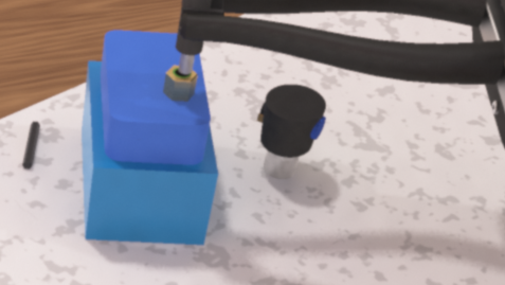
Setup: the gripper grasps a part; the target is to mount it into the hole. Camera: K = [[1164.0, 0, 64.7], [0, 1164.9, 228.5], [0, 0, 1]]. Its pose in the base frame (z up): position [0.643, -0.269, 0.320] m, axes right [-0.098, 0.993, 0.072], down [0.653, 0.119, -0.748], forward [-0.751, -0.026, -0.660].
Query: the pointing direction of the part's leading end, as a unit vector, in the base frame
[0.00, 0.00, -1.00]
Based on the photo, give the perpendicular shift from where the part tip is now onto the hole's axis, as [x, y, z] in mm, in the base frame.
[-0.5, -1.1, 0.0]
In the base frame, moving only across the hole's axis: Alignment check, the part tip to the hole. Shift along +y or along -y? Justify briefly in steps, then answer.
Move right ≈ -1.1 mm, along [0.07, 1.00, 0.00]
Move to the far side ≈ 0.4 mm, along [-1.00, 0.07, 0.00]
y: -1.1 × 1.0 + 0.4 × 0.07 = -1.1 mm
Final answer: -y
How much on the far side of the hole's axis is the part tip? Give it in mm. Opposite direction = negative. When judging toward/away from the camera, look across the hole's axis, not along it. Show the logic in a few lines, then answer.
Leading end at (184, 71), hole at (181, 72)
Gap along the axis ≈ 0.9 mm
Pushed straight in, it lands at (184, 73)
Its miss has a component of 0.5 px to the near side
Scale that way ≈ 1.4 px/mm
Offset = 0.5 / 1.4 = 0.4 mm
Final answer: -0.4
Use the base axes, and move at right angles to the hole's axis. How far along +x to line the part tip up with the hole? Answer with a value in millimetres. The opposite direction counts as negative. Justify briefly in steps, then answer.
Move right ≈ -1.1 mm, along [0.07, 1.00, 0.00]
Move to the far side ≈ 0.4 mm, along [-1.00, 0.07, 0.00]
x: -1.1 × 0.07 + 0.4 × -1.0 = -0.5 mm
Final answer: -0.5
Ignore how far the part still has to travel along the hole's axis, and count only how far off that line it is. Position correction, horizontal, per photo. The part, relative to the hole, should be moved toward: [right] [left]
Left
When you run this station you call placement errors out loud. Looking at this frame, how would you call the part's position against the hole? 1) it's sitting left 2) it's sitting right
2
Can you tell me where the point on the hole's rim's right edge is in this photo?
(189, 74)
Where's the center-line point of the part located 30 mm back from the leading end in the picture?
(196, 5)
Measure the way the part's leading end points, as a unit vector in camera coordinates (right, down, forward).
[-0.07, 0.75, 0.66]
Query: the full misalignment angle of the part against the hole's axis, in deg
0 deg
